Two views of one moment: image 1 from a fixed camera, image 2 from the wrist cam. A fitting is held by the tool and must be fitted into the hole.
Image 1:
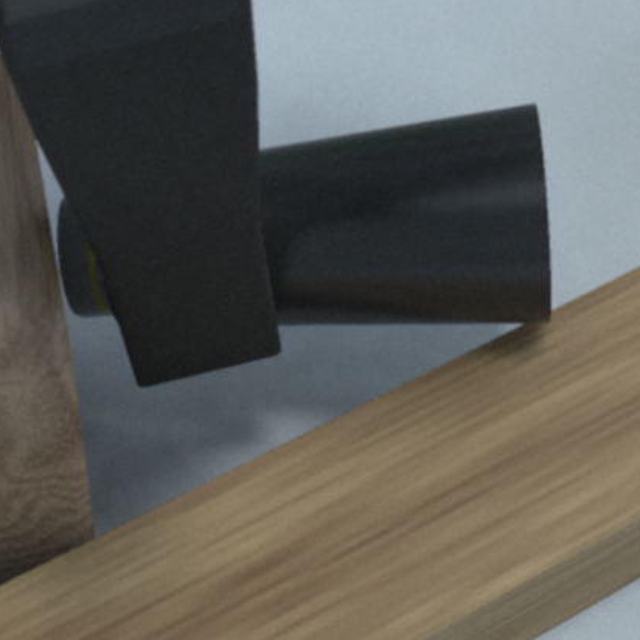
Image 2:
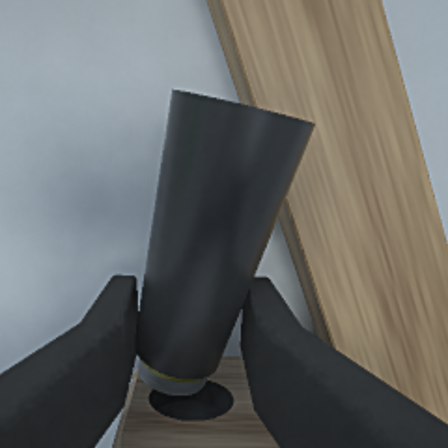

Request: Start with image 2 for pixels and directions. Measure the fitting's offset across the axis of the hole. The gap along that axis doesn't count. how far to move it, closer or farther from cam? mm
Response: closer, 6.6 mm
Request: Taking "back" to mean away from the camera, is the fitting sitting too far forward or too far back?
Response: too far back
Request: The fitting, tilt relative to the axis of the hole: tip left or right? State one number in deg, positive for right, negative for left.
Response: -13
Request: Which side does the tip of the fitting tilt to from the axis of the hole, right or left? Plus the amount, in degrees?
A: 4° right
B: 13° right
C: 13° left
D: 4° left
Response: C
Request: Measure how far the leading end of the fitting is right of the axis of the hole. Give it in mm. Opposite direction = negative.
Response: -5.5
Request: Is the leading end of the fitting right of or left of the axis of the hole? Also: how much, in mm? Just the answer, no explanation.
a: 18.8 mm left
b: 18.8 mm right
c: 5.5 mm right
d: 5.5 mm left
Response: d
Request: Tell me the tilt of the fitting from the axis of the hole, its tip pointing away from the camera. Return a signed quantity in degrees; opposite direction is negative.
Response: 9
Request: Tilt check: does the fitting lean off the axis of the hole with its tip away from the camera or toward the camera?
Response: away
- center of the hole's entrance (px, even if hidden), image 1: (50,254)
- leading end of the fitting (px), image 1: (73,254)
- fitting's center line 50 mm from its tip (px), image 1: (398,226)
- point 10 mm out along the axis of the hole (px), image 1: (116,244)
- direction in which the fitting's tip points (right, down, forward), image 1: [-0.98, 0.07, 0.19]
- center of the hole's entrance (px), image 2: (191,397)
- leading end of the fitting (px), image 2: (170,372)
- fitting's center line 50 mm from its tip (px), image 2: (218,198)
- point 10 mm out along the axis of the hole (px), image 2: (191,361)
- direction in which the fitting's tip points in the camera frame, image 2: [-0.22, 0.91, 0.34]
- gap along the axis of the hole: 3.6 mm
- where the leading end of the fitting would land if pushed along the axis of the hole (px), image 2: (170,385)
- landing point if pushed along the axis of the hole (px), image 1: (49,257)
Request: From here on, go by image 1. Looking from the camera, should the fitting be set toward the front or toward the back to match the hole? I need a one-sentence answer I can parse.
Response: It should be set toward the front.
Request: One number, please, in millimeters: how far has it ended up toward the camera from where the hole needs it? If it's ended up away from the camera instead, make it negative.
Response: -8.6 mm
